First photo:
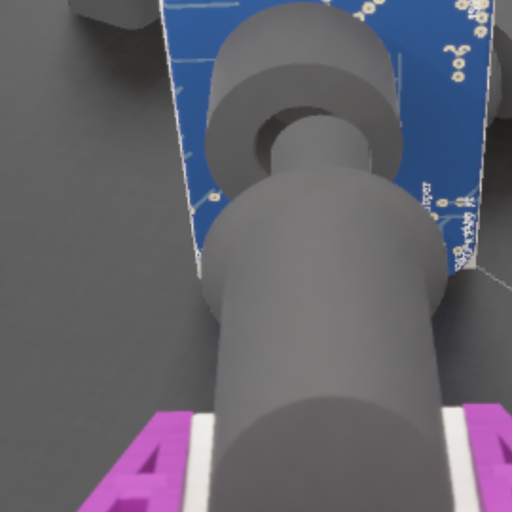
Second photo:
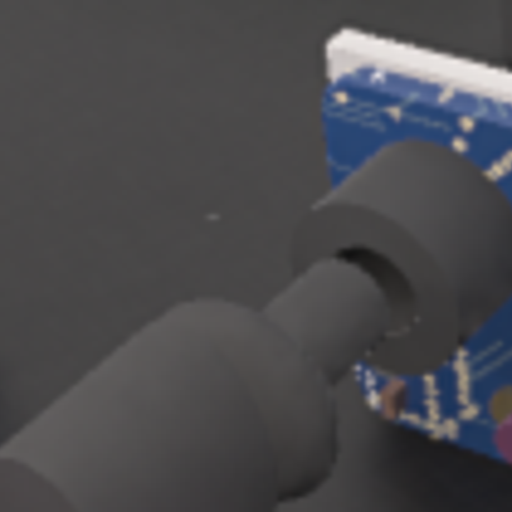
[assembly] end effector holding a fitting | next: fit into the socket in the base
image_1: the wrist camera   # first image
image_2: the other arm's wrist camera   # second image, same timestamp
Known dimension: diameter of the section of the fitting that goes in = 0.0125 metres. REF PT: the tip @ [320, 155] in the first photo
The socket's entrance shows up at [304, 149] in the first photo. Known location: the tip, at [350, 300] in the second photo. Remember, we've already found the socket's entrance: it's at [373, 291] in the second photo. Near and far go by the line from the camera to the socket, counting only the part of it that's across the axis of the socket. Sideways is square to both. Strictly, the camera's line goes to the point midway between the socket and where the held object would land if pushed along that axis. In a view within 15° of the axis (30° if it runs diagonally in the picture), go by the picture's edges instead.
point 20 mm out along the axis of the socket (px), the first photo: [305, 246]
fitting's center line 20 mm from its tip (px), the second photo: [252, 390]
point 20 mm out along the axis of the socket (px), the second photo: [280, 378]
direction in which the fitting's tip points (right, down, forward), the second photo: [0.52, -0.52, 0.67]
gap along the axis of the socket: 7.5 mm
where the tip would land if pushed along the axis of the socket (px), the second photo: [384, 268]
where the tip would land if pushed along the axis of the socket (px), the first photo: [319, 122]
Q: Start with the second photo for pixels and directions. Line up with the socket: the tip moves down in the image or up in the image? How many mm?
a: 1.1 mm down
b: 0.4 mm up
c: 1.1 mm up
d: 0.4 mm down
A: a
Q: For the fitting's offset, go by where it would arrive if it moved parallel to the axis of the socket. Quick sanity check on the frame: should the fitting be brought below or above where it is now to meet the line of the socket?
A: Below
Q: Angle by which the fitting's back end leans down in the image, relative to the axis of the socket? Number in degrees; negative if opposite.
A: 0
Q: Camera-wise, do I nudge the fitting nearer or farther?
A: farther
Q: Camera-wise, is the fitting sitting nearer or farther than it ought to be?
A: nearer
